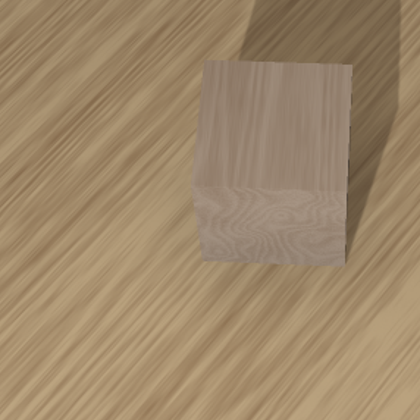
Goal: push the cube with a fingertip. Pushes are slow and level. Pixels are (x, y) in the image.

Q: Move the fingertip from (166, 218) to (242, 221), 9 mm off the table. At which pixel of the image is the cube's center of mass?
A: (275, 165)

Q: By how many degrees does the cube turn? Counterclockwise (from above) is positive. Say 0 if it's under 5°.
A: 13
